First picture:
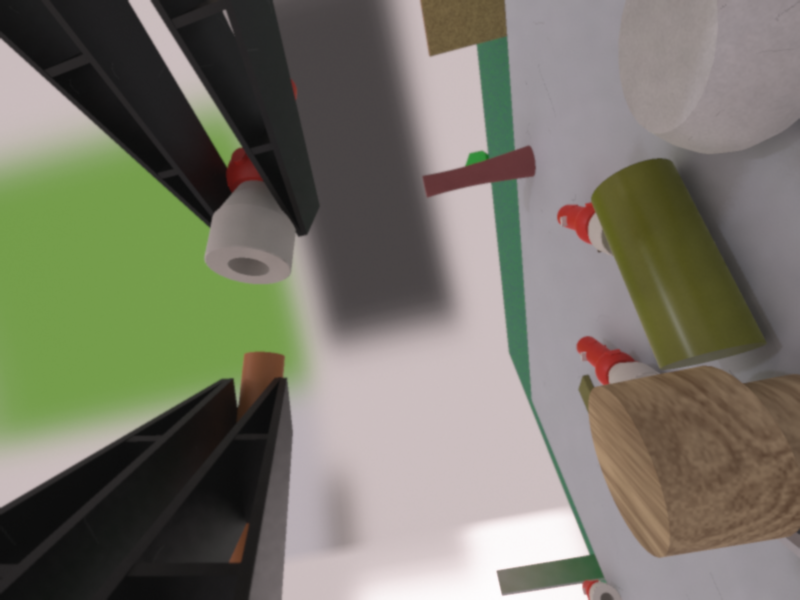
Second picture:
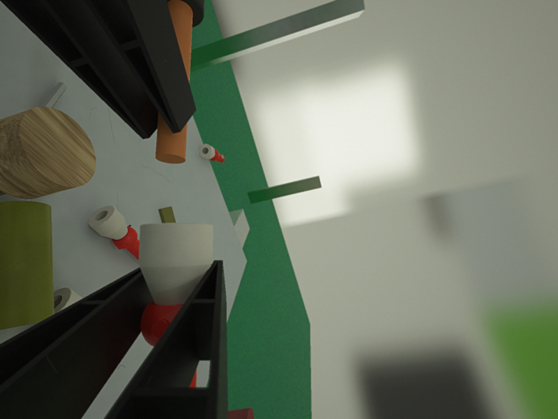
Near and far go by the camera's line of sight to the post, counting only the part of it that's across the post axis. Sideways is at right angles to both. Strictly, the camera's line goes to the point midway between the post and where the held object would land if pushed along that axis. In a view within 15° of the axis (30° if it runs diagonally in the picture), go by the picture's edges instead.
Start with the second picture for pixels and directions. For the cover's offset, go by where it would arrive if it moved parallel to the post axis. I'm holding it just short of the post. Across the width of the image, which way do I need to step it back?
To the left.
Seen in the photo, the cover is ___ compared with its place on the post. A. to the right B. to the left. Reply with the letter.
A
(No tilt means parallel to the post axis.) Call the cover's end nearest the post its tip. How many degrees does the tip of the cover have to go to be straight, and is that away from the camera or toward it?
3°, away from the camera
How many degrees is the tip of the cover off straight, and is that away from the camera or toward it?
3°, toward the camera
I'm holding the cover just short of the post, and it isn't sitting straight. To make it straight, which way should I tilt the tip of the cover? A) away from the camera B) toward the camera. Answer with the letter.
A
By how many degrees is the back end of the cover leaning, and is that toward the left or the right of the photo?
2°, toward the right.
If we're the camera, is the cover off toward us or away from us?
toward us
